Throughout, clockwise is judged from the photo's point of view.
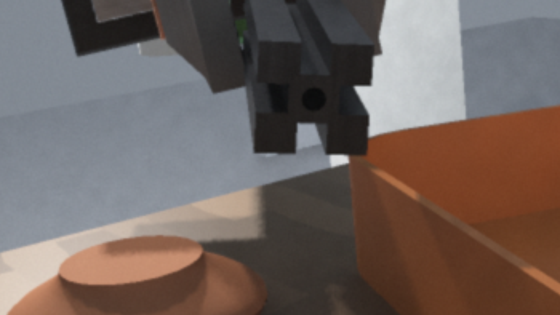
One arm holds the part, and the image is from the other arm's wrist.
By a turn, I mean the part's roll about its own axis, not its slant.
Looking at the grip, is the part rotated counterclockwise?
no
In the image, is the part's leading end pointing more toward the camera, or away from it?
toward
